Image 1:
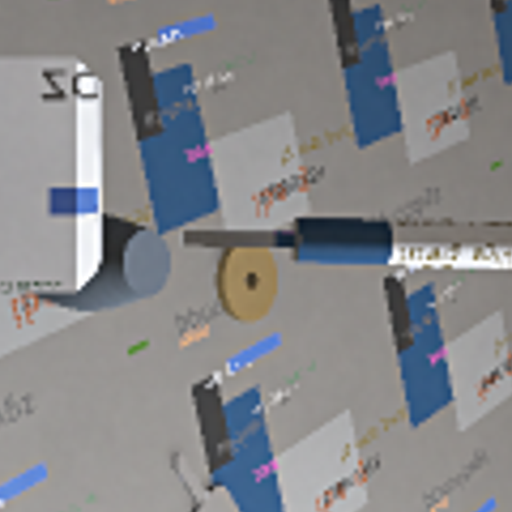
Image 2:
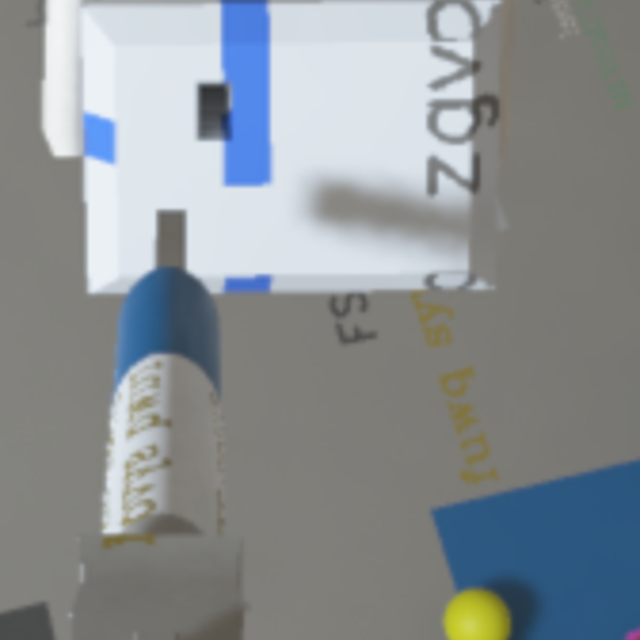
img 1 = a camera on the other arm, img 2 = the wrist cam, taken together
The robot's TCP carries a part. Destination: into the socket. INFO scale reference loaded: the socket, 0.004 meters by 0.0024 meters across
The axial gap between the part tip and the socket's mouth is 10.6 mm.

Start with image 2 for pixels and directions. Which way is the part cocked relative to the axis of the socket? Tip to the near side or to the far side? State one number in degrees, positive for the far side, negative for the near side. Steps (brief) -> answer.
If it were straight, the part would be seen about 22° from end-on
It's seen about 23° from end-on
Its tail end leans 23 - 22 = 1° to the far side, so its tip points to the near side
Answer: -1

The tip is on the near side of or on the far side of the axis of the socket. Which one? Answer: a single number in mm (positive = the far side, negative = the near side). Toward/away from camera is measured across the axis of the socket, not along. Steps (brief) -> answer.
Image 2: tip at (172,233), socket at (214,111)
Image 1: tip at (182,237), socket at (96,215)
Let g be the gap along the axis, d the offset away from image 2's camera, and s the offset to the right in image 2
s ≈ -3.1 mm
In image 2 it looks 7.3 mm out along the axis: 0.32 g + 0.95 d + 0.03 s = 7.3
In image 1 it looks 10.8 mm out along the axis: 1.0 g + 0.04 d = 10.8
Solving: g = 10.6 mm, d = 4.2 mm
Answer: 4.2

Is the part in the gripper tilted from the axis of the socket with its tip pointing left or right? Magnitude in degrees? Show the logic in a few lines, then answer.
Tip at (172,233)
30 mm back along its center line: (165,470)
If it were straight, that would be at (176,462)
The difference has a component of 11.9 px left
At about 20.3 px/mm, that's 11.9 / 20.3 = 0.6 mm
Its tail end leans asin(0.6 / 30) = 1° that way, so its tip points right
Answer: 1° right

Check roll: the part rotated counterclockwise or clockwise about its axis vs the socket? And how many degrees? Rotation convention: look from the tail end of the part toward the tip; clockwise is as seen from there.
1° clockwise
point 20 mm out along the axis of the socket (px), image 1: (261,216)
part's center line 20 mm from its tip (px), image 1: (344,241)
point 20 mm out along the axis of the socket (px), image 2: (223,223)
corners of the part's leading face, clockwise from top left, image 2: (158,210), (185,210), (185,256), (158,256)
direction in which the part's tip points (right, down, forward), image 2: [0.04, -0.25, 0.97]
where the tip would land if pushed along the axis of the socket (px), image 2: (170,173)
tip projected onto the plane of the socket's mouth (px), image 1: (98,236)

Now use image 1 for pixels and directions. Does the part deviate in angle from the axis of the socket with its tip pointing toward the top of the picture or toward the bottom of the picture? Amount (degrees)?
1° up
